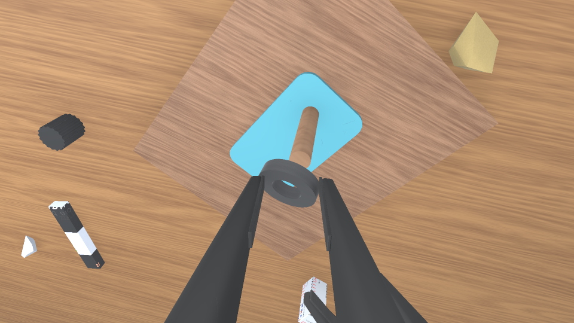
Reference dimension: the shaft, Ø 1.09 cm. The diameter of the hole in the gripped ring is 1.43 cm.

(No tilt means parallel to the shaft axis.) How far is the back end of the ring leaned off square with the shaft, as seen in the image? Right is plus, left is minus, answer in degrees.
-10°
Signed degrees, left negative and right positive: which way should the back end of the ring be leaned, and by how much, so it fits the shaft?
+10°
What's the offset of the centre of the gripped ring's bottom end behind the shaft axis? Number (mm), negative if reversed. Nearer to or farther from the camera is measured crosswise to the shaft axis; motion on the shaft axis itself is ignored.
1
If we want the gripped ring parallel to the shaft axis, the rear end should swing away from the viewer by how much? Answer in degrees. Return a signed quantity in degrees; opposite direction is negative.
-23
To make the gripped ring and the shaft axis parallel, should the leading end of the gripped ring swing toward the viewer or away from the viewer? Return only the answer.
Away
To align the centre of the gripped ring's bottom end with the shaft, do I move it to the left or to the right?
Right
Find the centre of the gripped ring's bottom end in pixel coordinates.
(291, 178)
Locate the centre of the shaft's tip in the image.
(299, 160)
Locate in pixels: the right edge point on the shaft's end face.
(310, 163)
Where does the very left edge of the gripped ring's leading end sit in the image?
(263, 167)
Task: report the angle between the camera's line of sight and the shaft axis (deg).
33
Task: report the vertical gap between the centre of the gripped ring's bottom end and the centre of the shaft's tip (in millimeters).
15
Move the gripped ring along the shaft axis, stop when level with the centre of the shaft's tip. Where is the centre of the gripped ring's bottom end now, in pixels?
(295, 161)
